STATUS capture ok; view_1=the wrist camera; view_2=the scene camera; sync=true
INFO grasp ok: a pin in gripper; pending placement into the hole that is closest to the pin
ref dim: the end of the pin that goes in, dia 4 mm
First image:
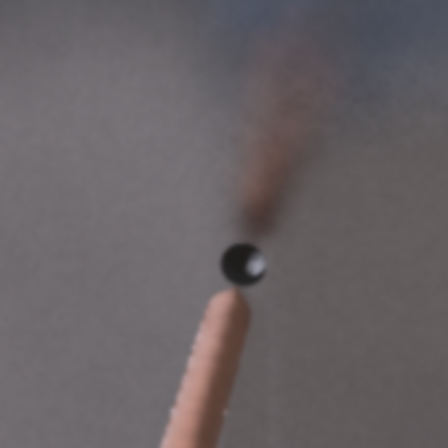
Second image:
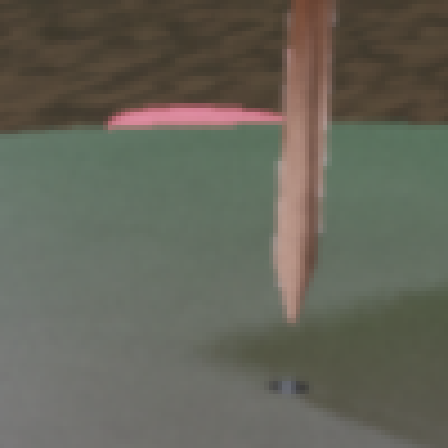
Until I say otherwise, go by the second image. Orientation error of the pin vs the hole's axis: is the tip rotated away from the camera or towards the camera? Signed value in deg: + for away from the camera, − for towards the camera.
0
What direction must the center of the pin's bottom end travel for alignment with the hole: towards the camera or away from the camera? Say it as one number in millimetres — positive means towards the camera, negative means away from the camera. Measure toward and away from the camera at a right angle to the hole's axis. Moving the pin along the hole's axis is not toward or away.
+0.1
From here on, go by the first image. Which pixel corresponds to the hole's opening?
(243, 264)
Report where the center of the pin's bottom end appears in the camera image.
(236, 289)
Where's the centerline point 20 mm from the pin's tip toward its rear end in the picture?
(210, 376)
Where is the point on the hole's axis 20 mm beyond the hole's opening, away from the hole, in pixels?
(219, 345)
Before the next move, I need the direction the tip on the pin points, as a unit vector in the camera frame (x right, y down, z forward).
[0.17, -0.23, 0.96]
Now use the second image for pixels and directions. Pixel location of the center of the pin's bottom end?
(292, 321)
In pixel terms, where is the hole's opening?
(288, 387)
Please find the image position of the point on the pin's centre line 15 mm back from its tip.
(301, 169)
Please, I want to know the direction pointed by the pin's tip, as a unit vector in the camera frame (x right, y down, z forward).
[-0.02, 0.95, 0.30]
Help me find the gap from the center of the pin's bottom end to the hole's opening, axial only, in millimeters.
6.7
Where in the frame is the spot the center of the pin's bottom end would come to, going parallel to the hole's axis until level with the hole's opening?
(288, 386)
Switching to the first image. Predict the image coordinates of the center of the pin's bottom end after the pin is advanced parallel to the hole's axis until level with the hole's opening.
(243, 264)
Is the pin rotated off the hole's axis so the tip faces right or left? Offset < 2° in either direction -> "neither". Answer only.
neither
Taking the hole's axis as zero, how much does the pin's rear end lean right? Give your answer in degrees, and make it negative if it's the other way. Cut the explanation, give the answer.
0
